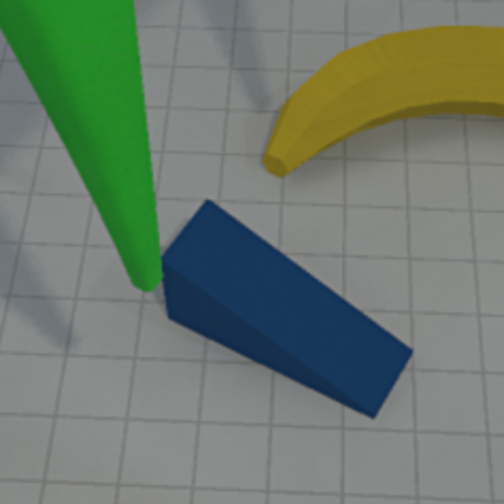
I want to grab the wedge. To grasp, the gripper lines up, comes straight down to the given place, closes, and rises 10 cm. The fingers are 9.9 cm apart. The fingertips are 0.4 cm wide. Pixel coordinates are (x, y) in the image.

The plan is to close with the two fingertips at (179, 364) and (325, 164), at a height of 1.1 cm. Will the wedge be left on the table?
No
